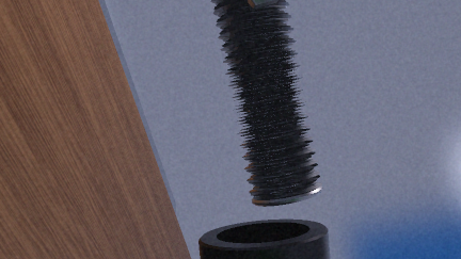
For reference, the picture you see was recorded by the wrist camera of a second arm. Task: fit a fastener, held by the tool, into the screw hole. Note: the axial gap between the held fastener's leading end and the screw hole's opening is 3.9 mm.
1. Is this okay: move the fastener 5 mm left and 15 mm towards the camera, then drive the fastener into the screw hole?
No. Swing the fastener's back end 6 degrees right, pivoting on its tip. Then make that move, and guide it straight in.
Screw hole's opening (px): (263, 231)
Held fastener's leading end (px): (287, 197)
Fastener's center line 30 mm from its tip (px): (260, 57)
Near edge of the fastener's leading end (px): (289, 203)
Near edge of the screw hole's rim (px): (262, 242)
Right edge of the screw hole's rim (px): (309, 228)
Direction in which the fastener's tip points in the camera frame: [0.19, 0.98, 0.09]
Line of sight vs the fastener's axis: 80 degrees
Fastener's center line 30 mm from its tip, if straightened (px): (275, 56)
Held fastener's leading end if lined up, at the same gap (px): (261, 211)
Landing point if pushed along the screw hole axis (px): (289, 215)
